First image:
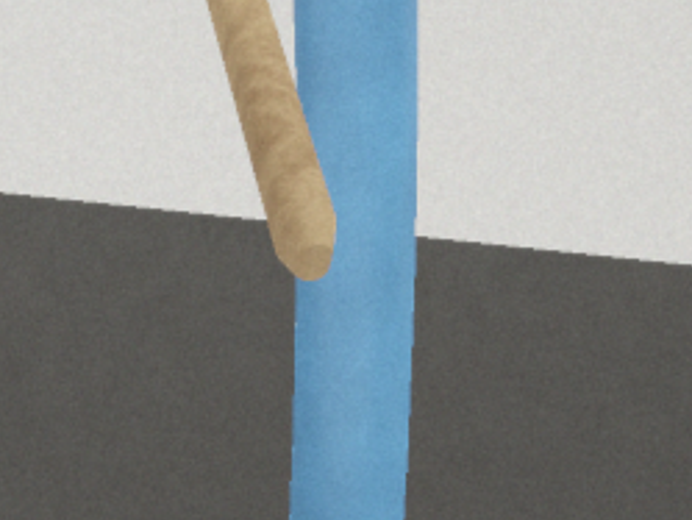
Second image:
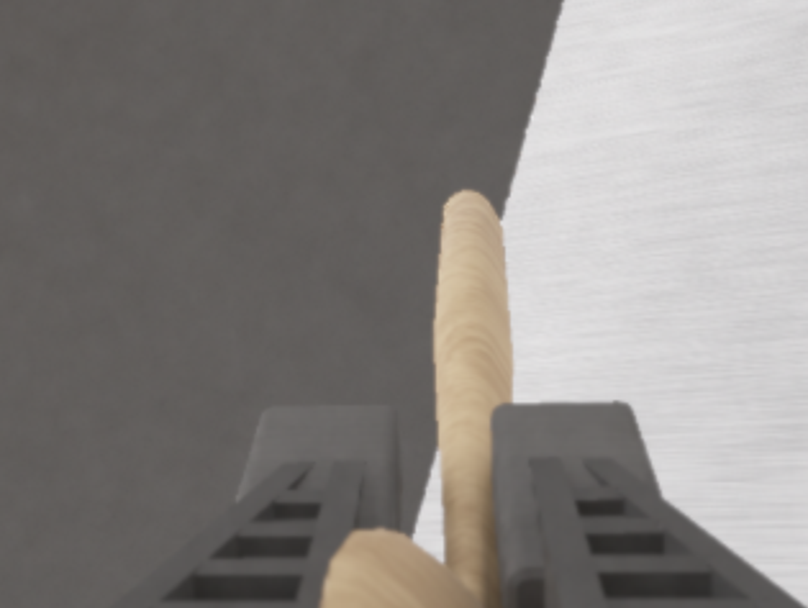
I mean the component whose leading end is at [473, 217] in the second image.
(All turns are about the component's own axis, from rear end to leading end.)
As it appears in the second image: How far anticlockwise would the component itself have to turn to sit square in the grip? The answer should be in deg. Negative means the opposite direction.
-30
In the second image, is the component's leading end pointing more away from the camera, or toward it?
Away
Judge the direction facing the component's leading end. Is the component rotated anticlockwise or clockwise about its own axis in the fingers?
Clockwise
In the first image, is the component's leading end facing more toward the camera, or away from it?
Toward
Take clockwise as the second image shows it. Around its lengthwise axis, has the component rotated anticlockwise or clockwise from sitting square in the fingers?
Anticlockwise
